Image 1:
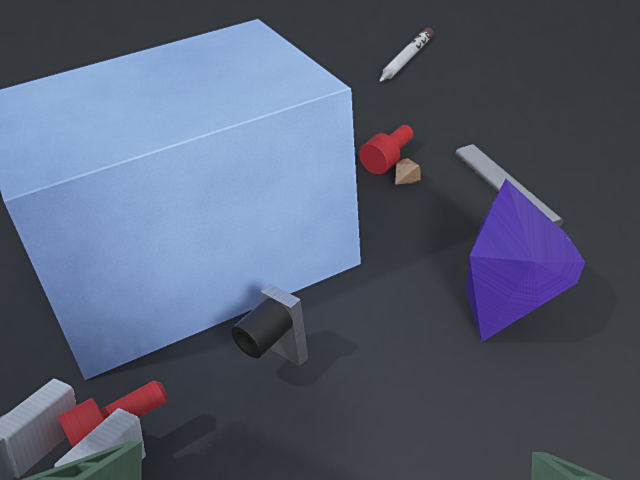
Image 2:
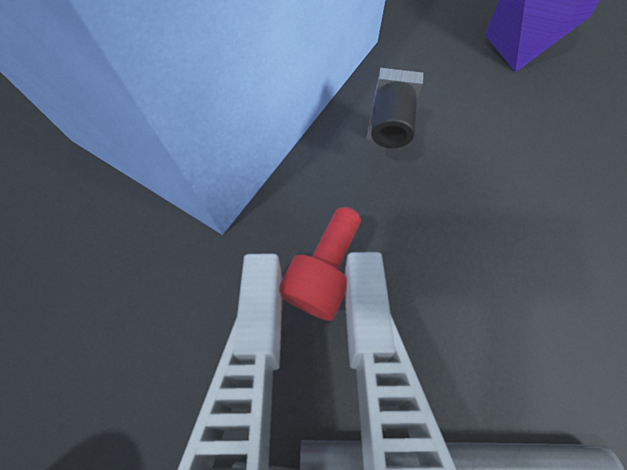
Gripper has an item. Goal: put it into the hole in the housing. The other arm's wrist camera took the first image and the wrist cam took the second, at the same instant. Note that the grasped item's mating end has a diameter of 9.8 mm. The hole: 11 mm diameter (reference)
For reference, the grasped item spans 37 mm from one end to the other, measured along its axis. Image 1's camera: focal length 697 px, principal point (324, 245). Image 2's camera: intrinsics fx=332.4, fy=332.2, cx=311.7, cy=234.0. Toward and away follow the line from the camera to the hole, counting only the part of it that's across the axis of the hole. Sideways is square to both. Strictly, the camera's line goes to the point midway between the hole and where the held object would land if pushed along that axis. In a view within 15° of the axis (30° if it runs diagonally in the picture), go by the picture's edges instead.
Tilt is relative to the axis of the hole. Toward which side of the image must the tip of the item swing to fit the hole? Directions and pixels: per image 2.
Left
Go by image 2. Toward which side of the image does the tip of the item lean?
Right
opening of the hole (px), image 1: (245, 342)
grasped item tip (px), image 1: (163, 389)
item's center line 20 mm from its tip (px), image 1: (114, 416)
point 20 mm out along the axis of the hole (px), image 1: (209, 374)
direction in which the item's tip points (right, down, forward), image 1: [0.82, -0.42, 0.40]
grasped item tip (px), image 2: (349, 212)
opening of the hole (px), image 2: (392, 135)
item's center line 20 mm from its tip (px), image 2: (326, 260)
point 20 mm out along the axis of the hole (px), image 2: (388, 178)
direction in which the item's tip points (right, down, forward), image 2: [0.44, -0.83, 0.34]
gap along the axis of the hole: 34.3 mm
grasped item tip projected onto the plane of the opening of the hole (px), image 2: (360, 137)
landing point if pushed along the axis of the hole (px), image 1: (225, 335)
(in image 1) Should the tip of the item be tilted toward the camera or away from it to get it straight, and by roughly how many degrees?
Away from the camera, 11°
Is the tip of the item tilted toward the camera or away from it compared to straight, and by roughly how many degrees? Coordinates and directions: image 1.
Toward the camera, 11°
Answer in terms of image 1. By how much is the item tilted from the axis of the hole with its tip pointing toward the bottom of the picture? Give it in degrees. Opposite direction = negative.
12
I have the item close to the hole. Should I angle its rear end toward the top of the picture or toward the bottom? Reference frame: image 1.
Bottom
